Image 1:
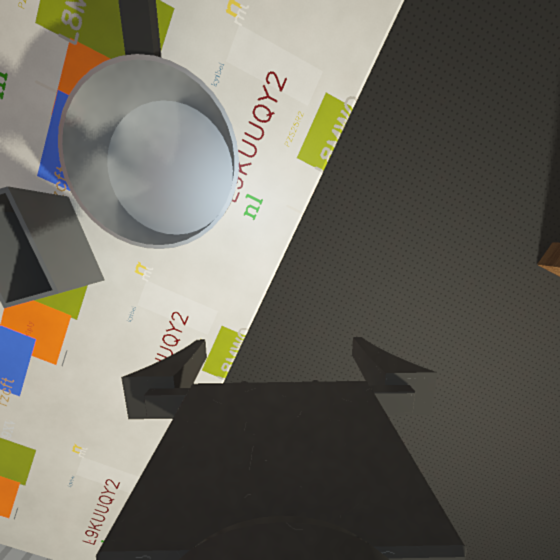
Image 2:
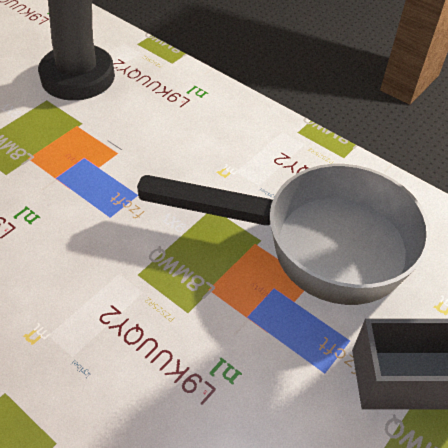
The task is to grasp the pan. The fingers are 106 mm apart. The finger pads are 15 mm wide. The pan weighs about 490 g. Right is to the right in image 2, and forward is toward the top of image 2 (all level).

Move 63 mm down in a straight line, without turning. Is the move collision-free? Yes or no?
Yes
